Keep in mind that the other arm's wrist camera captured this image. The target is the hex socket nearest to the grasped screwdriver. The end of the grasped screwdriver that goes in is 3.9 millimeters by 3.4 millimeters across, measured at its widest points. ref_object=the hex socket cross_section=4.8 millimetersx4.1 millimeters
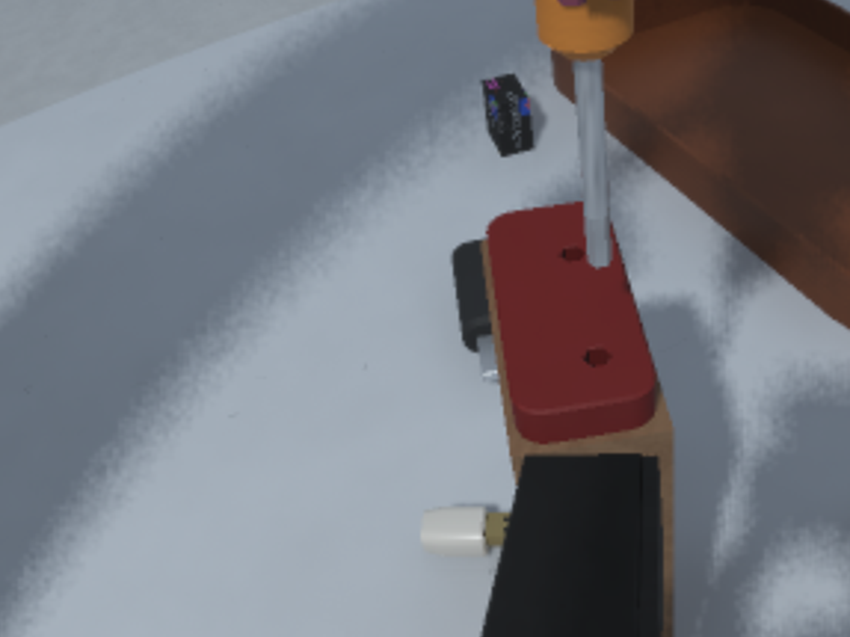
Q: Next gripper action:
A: Shift the grasped screwdriver 1.5 mm to the left. Then guide it straight in.
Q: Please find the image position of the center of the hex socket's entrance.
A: (597, 355)
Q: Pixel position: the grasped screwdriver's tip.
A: (599, 261)
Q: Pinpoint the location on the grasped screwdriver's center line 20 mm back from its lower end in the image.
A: (593, 157)
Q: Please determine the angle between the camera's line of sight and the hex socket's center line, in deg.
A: 44
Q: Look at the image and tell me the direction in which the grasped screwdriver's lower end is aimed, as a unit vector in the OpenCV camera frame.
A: [0.00, 0.75, 0.66]
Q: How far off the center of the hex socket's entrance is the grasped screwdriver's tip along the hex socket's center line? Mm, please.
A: 21.1 mm
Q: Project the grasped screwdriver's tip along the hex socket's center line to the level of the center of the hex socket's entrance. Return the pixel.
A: (605, 354)
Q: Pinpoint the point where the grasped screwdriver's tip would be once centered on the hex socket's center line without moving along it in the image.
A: (590, 262)
